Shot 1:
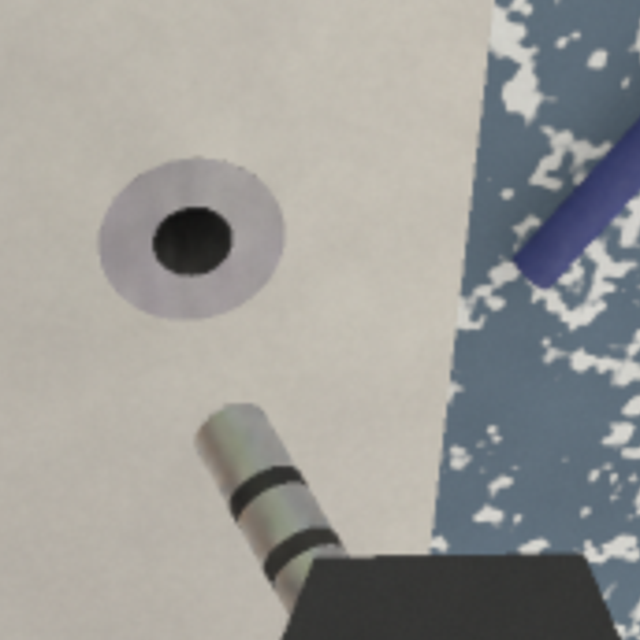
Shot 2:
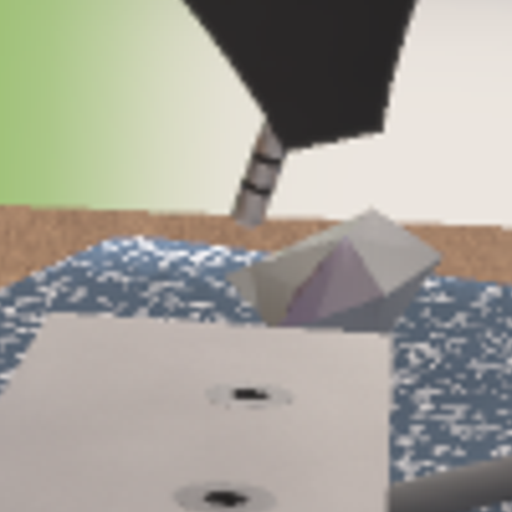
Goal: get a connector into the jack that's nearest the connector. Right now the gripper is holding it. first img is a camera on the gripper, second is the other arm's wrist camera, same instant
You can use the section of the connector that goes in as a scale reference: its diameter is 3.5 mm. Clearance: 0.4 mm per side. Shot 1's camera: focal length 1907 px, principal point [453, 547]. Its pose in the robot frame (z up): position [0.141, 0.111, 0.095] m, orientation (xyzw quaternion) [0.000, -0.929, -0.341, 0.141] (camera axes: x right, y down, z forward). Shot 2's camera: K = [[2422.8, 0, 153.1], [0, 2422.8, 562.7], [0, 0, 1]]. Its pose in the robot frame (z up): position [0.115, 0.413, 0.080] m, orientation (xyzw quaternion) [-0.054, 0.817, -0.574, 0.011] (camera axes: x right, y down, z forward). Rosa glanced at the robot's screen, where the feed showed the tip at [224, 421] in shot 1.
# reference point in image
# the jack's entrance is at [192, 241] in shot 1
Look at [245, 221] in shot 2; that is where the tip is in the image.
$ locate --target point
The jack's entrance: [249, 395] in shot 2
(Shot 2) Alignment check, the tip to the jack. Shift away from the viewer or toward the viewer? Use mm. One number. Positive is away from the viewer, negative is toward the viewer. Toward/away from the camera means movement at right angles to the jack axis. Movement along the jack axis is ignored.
-1.8
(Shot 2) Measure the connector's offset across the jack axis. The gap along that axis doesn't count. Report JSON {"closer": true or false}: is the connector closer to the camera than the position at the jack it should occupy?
{"closer": false}
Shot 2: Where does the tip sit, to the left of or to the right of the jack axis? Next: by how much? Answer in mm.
1.5 mm left
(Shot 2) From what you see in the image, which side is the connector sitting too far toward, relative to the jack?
The left
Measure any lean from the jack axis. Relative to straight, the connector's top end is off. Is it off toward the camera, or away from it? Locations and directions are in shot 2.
toward
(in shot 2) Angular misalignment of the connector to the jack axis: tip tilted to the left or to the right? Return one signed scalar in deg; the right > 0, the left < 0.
-15
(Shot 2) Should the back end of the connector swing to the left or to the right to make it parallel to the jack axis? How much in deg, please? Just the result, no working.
15° left
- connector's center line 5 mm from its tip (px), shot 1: [273, 505]
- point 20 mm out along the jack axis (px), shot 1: [265, 470]
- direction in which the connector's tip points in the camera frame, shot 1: [-0.47, -0.76, 0.44]
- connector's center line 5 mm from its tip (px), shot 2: [259, 180]
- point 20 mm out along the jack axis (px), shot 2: [260, 210]
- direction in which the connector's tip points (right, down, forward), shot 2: [-0.28, 0.76, 0.58]
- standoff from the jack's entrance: 18.4 mm
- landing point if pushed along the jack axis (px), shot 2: [235, 390]
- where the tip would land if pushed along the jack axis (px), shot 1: [162, 214]
